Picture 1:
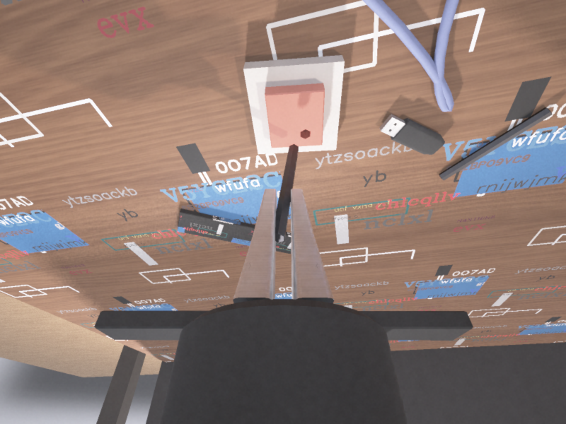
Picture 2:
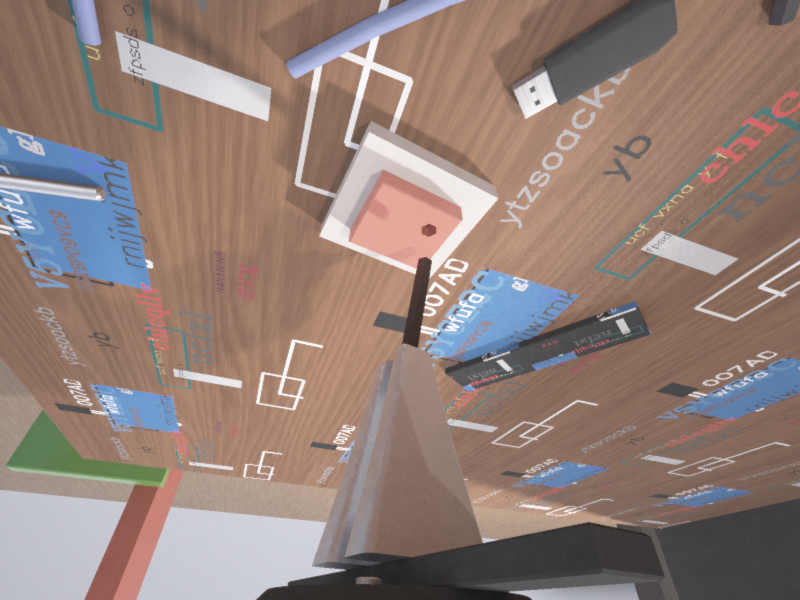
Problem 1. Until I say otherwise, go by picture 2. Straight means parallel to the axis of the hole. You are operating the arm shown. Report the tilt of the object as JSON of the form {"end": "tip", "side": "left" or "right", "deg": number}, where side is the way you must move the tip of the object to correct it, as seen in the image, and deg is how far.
{"end": "tip", "side": "left", "deg": 8.5}
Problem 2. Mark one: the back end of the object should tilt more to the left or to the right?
right
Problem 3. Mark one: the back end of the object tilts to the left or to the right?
left
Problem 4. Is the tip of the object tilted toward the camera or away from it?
toward
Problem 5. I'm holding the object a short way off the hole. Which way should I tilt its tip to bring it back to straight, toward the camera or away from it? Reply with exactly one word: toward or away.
away
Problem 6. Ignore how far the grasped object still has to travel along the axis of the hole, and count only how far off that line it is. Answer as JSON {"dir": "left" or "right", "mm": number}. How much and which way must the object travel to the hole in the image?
{"dir": "right", "mm": 2.0}
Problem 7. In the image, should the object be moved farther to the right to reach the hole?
Yes
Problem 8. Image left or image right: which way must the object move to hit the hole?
Image right
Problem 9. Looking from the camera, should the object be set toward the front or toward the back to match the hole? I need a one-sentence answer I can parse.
It should be set toward the front.
